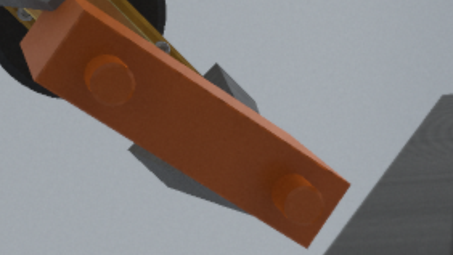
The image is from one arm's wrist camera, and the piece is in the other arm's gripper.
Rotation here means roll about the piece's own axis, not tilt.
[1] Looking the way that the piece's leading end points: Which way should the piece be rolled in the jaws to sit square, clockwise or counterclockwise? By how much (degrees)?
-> counterclockwise, 11 degrees
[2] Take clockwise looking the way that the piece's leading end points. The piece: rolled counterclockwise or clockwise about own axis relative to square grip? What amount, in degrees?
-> clockwise, 11 degrees
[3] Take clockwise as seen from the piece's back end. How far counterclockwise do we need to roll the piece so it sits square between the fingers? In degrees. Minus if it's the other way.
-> 11
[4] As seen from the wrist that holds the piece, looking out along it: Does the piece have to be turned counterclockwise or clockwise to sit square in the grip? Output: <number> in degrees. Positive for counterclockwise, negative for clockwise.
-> 11
